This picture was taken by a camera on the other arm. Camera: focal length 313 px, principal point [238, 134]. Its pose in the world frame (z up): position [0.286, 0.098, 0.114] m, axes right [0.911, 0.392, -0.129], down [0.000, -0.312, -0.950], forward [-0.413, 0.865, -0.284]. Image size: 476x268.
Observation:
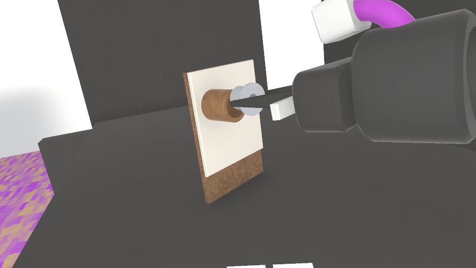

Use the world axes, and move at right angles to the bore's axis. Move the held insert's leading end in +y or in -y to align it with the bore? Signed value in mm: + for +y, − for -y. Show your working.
Move down in the image ≈ 8.0 mm, along [-0.08, -0.24, -0.97]
Move away from the camera ≈ -0.6 mm, along [0.32, 0.91, -0.25]
y: 8.0 × -0.24 + -0.6 × 0.91 = -2.5 mm
So: -2.5

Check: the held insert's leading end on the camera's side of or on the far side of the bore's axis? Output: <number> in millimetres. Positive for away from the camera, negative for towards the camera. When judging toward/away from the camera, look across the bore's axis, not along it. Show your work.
Leading end at [239, 97], bore at [235, 106]
Gap along the axis ≈ 3.7 mm
Pushed straight in, it lands at [236, 97]
Its miss has a component of 0.5 px away from the camera
Scale that way ≈ 0.73 px/mm
Offset = 0.5 / 0.73 = 0.7 mm
So: 0.7

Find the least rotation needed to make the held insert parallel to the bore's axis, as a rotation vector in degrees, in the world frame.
[0, -1, 10]

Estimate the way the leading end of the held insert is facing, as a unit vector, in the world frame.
[-0.87, 0.49, 0.02]

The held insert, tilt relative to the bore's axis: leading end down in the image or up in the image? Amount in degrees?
Up, 4 degrees
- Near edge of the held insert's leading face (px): [229, 96]
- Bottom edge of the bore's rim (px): [235, 118]
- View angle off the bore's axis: 46 degrees
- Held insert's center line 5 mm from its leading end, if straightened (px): [243, 97]
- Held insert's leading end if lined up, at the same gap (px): [238, 106]
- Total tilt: 10 degrees
